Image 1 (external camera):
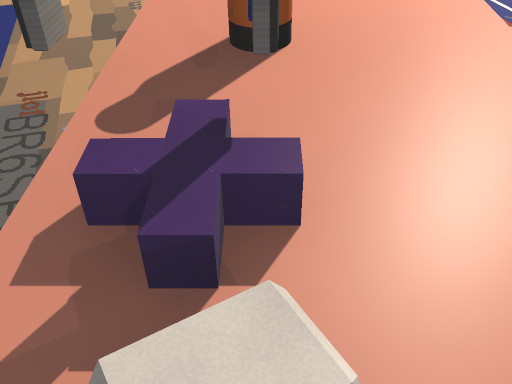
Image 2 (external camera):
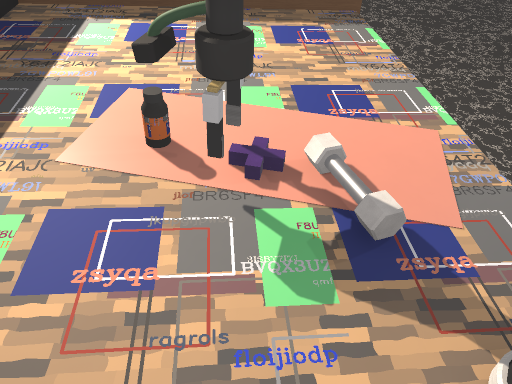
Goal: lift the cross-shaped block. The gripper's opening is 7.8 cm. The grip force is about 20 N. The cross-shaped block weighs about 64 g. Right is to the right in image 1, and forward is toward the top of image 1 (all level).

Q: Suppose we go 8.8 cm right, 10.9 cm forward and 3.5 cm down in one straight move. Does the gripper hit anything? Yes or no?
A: Yes
